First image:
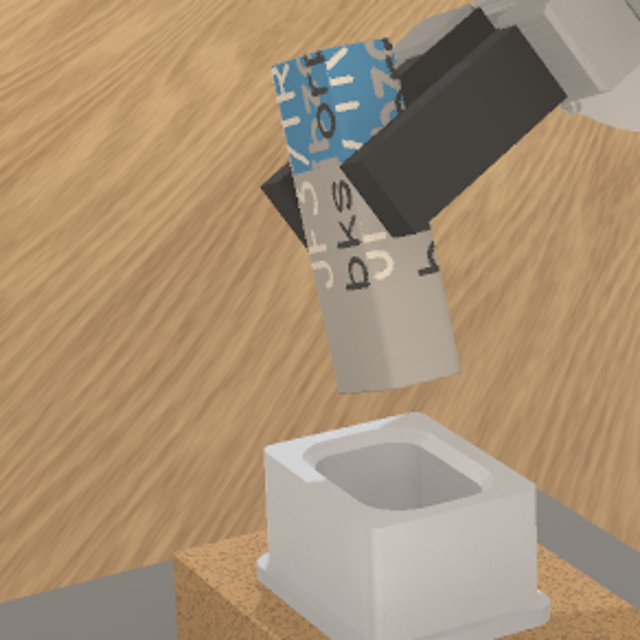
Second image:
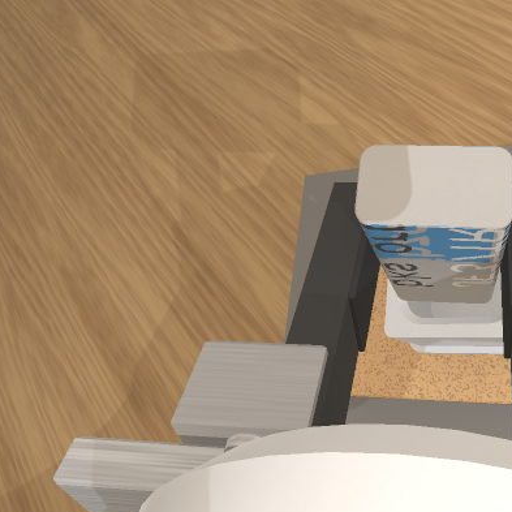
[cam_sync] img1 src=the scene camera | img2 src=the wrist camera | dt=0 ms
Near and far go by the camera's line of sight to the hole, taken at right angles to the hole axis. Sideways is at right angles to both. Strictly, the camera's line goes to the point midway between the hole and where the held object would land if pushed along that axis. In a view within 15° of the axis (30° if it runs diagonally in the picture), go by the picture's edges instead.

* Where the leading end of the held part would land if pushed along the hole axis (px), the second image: (463, 286)
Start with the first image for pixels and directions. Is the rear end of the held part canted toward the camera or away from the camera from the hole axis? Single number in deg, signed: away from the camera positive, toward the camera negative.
18
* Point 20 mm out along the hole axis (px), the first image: (394, 354)
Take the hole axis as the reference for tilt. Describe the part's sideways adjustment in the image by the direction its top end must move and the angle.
Right, 10°
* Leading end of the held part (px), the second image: (444, 275)
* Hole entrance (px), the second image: (455, 279)
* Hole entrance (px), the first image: (397, 467)
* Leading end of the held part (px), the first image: (399, 383)
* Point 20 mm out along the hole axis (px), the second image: (425, 260)
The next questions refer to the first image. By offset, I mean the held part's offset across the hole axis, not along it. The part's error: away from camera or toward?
Away from the camera.
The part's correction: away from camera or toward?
Toward the camera.
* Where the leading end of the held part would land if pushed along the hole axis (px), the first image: (401, 459)
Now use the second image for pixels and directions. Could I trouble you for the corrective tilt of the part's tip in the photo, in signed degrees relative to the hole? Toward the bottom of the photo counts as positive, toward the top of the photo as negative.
-11°
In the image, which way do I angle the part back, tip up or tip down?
Tip up
